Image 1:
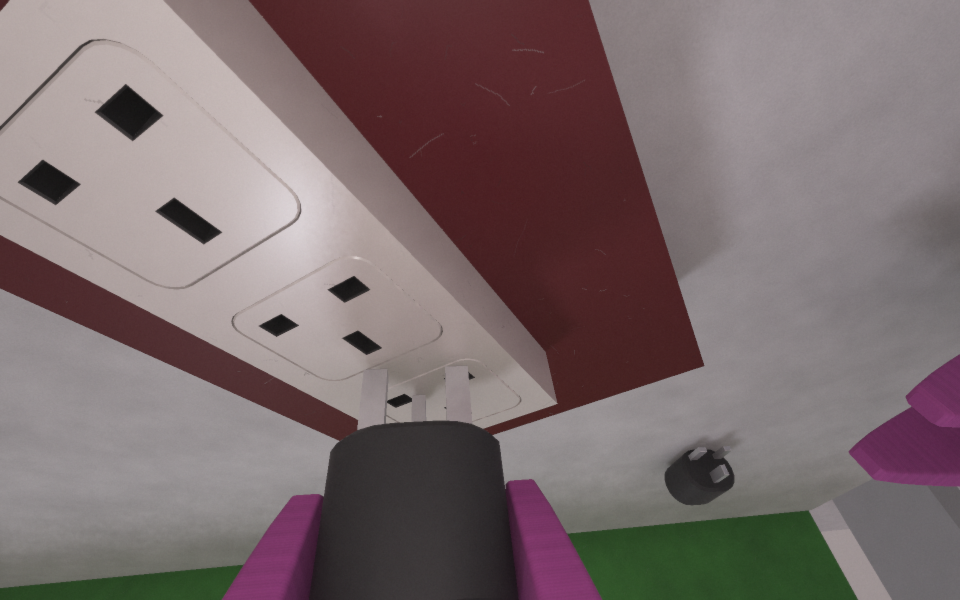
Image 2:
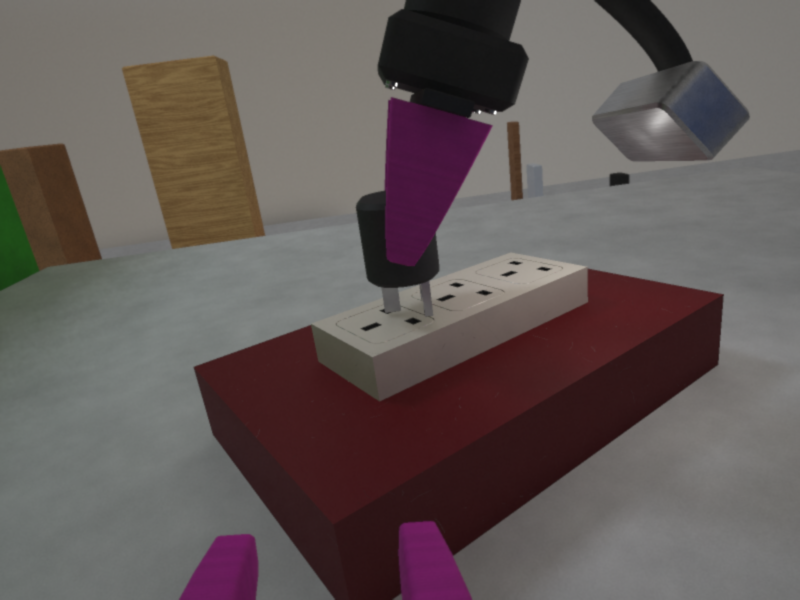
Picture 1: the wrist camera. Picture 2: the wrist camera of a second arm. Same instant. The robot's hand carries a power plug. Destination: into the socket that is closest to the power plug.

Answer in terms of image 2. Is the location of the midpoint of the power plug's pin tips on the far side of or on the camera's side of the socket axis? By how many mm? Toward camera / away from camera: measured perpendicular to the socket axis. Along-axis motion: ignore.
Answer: 8.0 mm to the far side
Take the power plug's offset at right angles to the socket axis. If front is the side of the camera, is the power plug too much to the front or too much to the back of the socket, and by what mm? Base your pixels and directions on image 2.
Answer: Too much to the back, 8.0 mm.
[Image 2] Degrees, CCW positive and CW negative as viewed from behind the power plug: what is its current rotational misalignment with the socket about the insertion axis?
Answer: -33°
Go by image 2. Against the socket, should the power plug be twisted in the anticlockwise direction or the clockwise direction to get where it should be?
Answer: anticlockwise
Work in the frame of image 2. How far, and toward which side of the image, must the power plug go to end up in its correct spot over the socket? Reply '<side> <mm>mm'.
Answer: left 12.6mm
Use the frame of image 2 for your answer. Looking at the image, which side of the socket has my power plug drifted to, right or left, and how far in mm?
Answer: Right, 12.6 mm
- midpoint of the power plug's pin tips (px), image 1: (418, 387)
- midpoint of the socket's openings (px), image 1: (445, 401)
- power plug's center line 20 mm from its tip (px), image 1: (417, 454)
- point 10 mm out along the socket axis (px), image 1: (447, 431)
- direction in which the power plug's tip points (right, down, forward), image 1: [-0.09, -0.74, 0.66]
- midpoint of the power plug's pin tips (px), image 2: (407, 309)
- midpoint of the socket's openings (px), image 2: (384, 321)
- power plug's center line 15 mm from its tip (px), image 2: (404, 280)
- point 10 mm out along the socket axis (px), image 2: (381, 302)
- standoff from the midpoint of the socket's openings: 1.7 mm
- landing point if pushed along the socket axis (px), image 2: (408, 312)
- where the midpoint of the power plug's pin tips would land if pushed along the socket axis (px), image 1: (418, 382)
